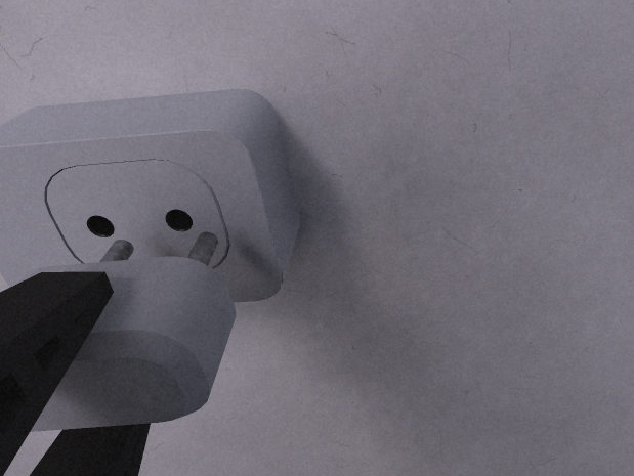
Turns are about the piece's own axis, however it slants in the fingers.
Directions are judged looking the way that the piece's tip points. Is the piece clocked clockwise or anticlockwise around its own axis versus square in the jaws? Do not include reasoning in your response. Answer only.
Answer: anticlockwise
